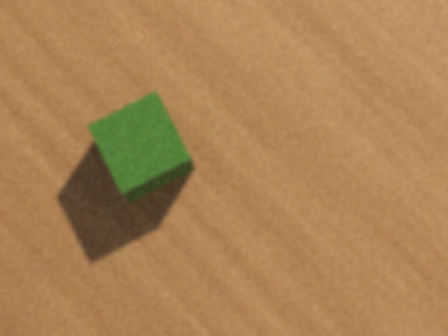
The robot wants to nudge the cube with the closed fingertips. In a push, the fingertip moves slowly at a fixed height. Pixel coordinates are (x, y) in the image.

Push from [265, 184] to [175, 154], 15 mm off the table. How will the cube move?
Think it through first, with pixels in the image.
In the image, it goes mostly left.
The center of mass is at [142, 147].
The push's line passes through the center of mass.
Pushing left, through the center of mass, slides it with almost no turn.
Answer: It slides along with almost no turn.
